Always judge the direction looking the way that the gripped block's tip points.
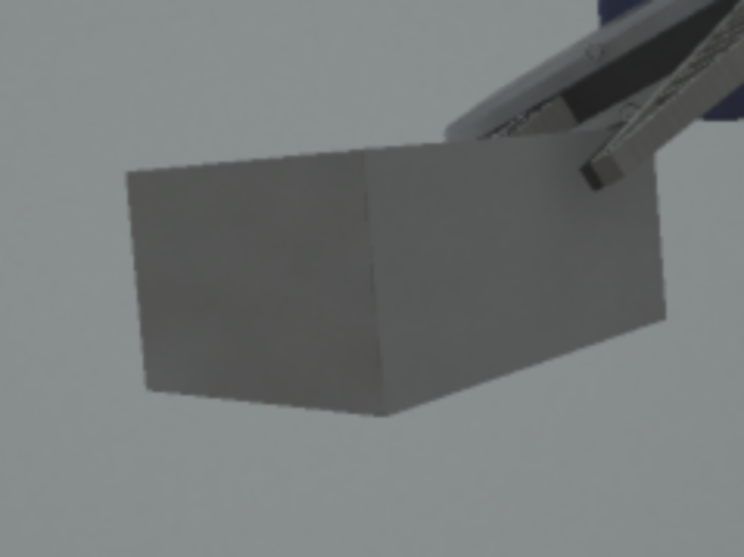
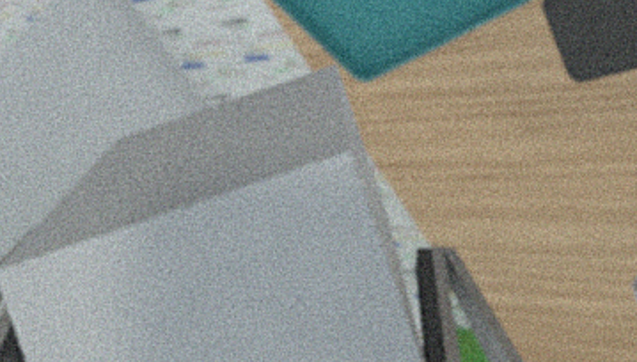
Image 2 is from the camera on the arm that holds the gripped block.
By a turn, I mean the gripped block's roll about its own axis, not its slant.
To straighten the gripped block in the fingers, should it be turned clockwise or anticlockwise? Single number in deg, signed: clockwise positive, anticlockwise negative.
22
